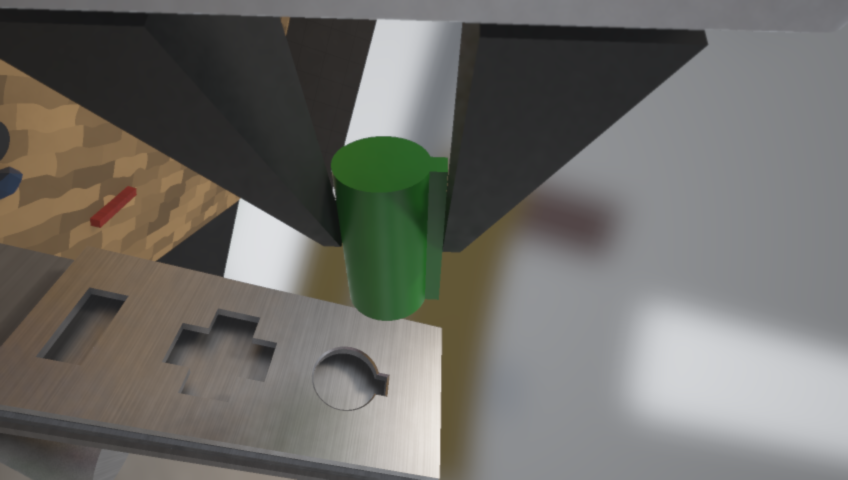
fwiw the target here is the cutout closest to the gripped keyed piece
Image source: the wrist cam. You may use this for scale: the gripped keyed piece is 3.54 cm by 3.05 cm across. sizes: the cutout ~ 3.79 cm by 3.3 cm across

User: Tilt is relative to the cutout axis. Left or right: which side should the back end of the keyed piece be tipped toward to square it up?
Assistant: Right
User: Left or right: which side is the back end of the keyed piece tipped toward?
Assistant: Left
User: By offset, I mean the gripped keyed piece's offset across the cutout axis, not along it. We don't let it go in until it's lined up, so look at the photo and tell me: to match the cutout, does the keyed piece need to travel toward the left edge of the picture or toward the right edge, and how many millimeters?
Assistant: Toward the left edge, 1.7 mm
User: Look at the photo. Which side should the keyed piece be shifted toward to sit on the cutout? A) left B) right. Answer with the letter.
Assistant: A
